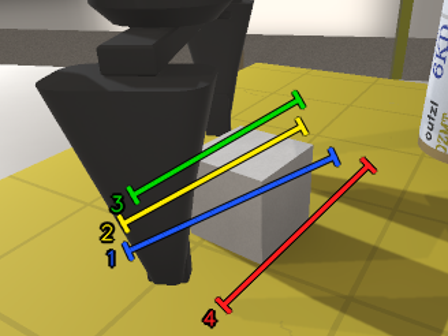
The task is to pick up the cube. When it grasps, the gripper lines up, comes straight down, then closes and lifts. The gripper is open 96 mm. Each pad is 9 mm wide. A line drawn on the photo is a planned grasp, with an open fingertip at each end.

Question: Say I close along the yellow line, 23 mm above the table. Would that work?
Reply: Yes.
